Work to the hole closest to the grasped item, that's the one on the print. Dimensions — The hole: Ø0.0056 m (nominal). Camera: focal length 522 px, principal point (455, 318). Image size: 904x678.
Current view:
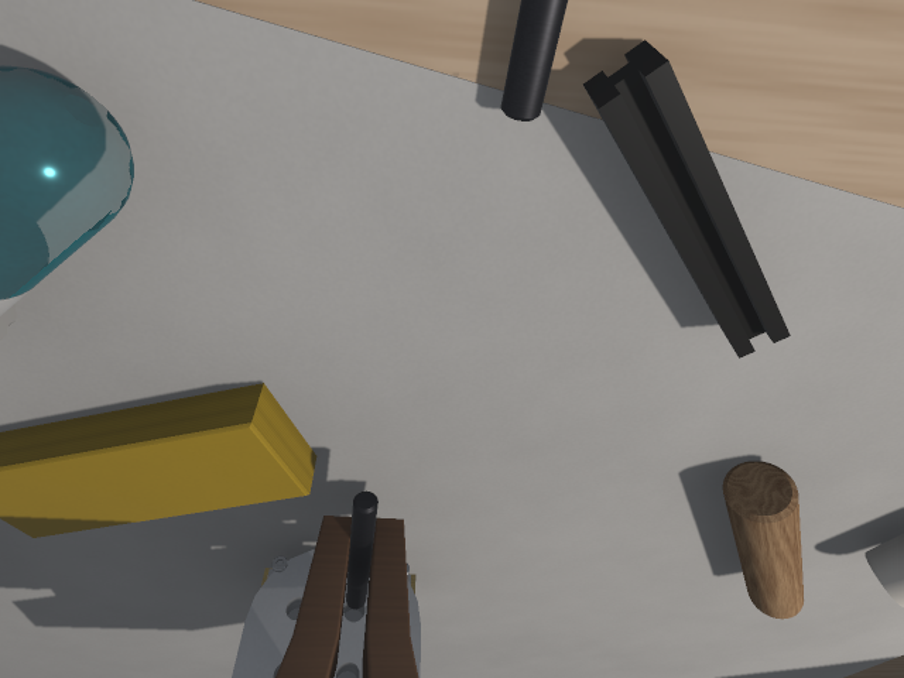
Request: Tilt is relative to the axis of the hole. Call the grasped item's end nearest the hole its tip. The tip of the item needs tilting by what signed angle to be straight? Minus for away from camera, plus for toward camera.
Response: -4°
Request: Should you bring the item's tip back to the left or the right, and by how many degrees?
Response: The left, 2°
